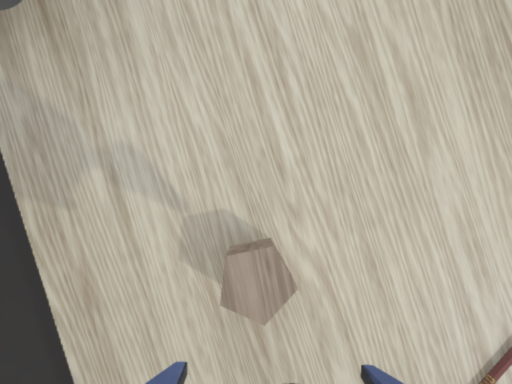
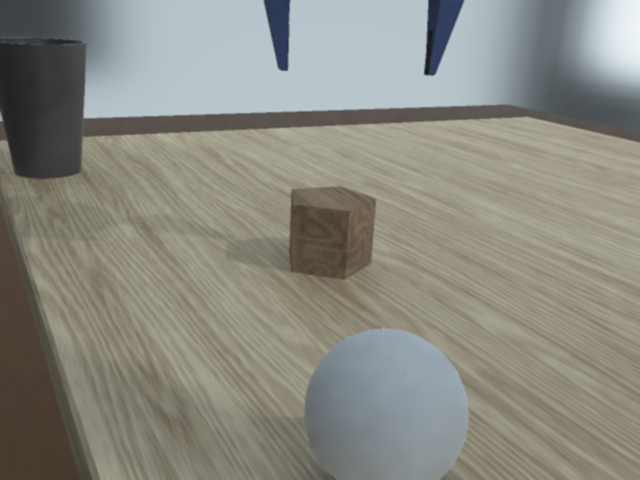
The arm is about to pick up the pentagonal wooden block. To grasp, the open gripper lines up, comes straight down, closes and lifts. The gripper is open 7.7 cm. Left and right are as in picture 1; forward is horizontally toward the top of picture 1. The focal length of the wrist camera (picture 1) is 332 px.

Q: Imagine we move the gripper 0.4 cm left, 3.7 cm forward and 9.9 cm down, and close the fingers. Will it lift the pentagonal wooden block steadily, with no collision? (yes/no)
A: yes

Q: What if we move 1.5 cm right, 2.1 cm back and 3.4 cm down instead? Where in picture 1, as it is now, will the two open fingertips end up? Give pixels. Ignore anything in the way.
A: (227, 373) and (367, 375)

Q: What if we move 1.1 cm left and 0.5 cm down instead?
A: (165, 362) and (333, 365)

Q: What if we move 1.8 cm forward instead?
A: (187, 327) and (360, 330)

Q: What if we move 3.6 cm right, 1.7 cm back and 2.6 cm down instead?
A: (266, 372) and (413, 375)

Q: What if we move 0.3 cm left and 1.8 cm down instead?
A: (188, 348) and (342, 351)

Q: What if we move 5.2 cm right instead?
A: (305, 367) and (477, 370)
